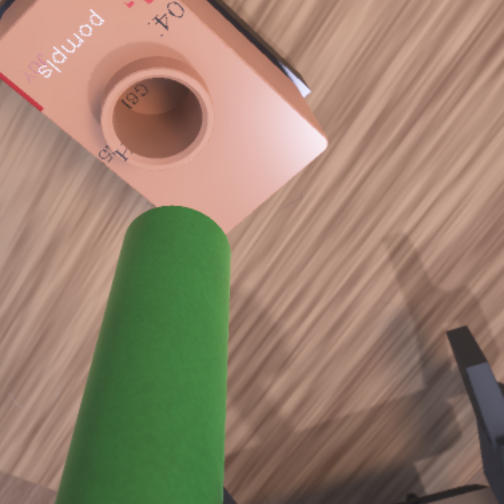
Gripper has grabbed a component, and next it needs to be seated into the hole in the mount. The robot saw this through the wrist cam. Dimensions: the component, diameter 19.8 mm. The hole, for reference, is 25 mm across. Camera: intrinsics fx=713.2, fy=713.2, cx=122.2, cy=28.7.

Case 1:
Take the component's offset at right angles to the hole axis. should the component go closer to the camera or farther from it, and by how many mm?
farther from the camera, 7.7 mm
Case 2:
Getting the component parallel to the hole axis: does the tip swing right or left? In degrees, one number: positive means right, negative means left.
-10
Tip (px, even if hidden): [177, 245]
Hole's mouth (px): [157, 121]
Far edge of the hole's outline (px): [162, 160]
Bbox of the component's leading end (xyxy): [135, 208, 219, 280]
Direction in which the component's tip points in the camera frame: [0.16, -0.34, 0.93]
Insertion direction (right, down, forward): [-0.01, -0.34, 0.94]
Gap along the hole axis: 65.0 mm
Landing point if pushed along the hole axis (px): [157, 95]
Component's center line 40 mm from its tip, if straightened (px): [202, 433]
